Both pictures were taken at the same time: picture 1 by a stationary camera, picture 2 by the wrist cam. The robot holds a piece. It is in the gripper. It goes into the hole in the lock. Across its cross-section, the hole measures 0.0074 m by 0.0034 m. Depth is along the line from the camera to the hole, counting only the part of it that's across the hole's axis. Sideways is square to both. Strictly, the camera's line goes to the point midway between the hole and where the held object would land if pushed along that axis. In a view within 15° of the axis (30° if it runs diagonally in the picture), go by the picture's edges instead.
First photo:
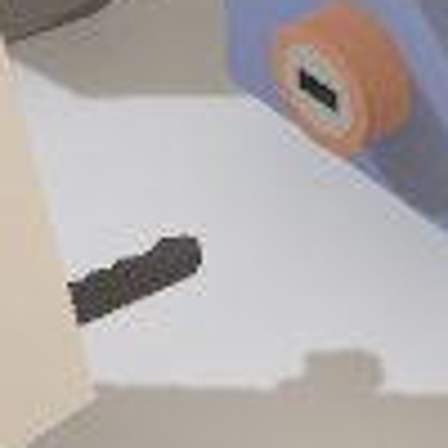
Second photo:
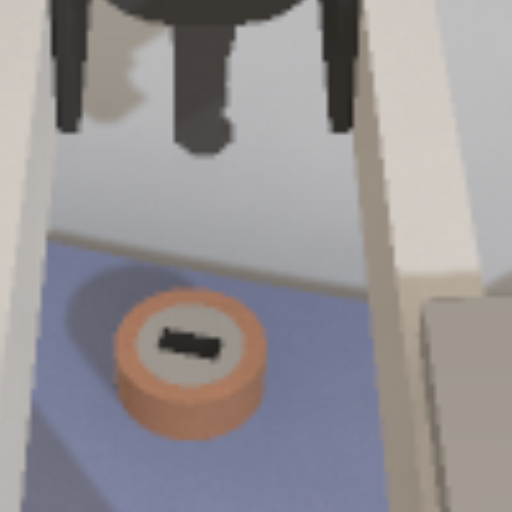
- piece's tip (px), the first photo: [195, 247]
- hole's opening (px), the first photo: [317, 89]
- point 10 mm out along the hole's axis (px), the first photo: [259, 123]
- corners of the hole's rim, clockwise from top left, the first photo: [297, 65], [337, 93], [337, 114], [298, 86]
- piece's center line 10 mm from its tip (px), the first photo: [132, 276]
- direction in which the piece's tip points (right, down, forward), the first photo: [0.79, -0.22, 0.57]
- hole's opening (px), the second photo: [190, 344]
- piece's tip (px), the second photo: [204, 148]
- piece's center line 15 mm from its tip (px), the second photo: [204, 66]
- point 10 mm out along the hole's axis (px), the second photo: [189, 292]
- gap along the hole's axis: 22 mm
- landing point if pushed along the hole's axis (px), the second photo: [204, 269]
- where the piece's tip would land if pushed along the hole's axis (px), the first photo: [325, 169]
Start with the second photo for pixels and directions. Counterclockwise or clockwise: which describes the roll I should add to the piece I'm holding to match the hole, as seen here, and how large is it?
Clockwise, 14°.
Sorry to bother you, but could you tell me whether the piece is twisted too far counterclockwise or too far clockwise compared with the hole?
Counterclockwise
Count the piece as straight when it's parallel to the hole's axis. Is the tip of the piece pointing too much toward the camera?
No
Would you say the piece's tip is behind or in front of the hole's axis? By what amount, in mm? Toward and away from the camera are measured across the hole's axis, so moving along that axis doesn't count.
behind, 12 mm
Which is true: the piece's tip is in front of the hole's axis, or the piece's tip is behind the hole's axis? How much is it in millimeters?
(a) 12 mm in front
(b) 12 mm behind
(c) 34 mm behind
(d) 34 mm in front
b
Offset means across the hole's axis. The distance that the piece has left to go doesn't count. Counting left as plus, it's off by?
-2 mm
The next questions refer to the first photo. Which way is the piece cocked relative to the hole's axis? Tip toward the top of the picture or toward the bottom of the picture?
down
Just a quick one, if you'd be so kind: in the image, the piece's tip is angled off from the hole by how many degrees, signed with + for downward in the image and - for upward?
+6°
